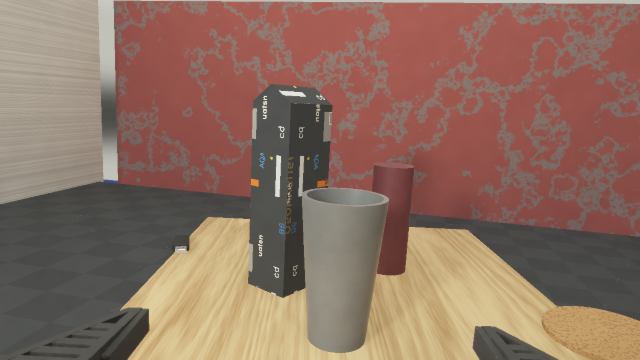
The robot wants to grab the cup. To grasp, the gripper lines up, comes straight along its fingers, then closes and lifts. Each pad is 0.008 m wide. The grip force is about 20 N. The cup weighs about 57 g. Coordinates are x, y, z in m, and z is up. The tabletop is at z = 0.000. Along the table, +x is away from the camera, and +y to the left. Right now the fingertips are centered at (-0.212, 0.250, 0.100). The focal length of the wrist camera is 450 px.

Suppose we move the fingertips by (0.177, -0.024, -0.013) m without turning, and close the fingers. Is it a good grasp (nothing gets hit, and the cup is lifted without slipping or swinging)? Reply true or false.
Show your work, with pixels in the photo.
Open fingertips: (275, 219) and (421, 227)
Their height above the table: 0.087 m
Way in: clear.
The fingers overlap it by 0.030 m from their tips.
Width at the pads: 0.058 m
Once gripped, the pads press on it about 10° from head-on.
Weight: about 57 g
Center of mass: (340, 269)
The pads can hold that.
Answer: true

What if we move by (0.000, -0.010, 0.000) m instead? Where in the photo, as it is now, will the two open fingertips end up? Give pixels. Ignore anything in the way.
(181, 321) and (504, 338)

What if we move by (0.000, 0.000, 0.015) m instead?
(149, 274) and (478, 292)
